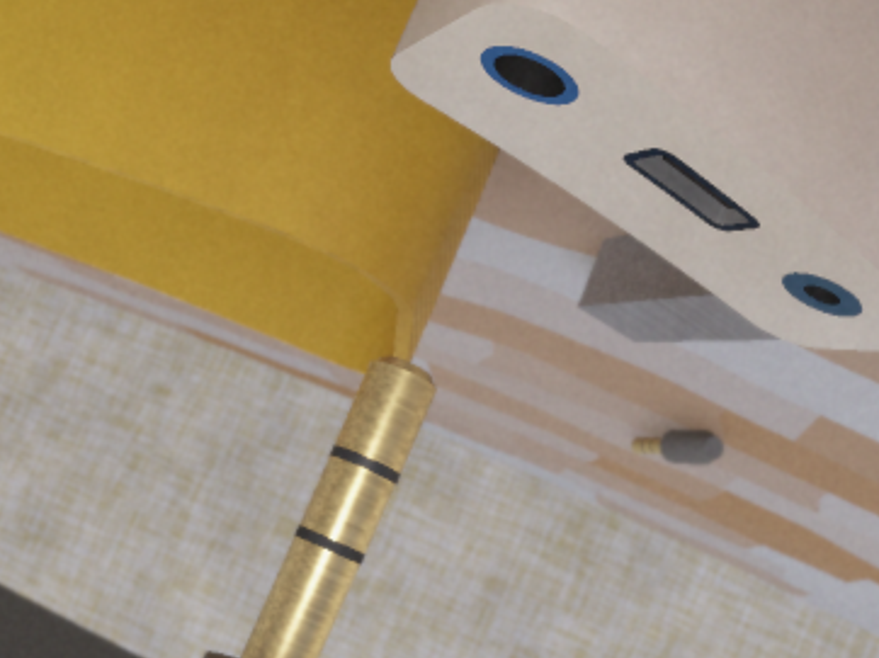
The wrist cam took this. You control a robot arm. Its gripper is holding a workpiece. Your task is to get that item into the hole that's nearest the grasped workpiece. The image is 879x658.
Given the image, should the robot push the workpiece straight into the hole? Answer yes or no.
Yes. It's lined up and straight, so push it straight in.
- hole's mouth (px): [529, 75]
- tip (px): [407, 366]
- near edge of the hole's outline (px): [535, 60]
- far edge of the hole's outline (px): [523, 90]
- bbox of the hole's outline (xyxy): [493, 54, 565, 96]
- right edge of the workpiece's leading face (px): [431, 376]

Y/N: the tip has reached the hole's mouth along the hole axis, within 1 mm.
no
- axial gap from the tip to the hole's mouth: 30 mm
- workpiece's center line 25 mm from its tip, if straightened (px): [291, 628]
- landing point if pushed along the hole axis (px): [528, 77]
